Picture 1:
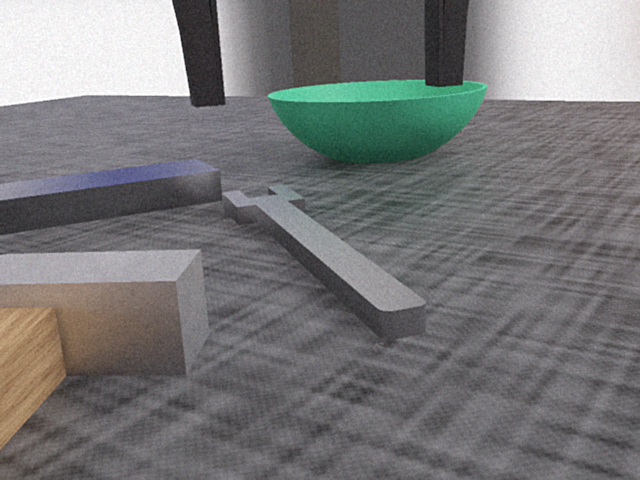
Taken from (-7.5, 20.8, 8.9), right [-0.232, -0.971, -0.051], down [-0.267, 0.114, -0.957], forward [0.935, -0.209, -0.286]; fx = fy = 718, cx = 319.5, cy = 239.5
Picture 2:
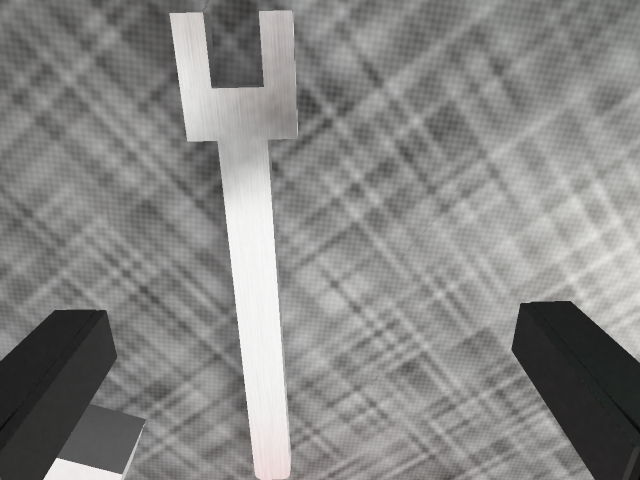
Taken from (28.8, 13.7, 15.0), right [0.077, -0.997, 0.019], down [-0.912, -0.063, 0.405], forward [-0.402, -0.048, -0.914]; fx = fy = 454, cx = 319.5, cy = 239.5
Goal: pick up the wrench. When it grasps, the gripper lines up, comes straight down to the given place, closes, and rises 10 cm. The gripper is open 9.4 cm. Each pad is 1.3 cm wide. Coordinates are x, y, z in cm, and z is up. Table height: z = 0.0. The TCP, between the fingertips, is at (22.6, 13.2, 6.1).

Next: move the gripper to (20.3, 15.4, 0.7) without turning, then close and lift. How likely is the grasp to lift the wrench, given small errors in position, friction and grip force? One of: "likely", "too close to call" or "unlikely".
too close to call
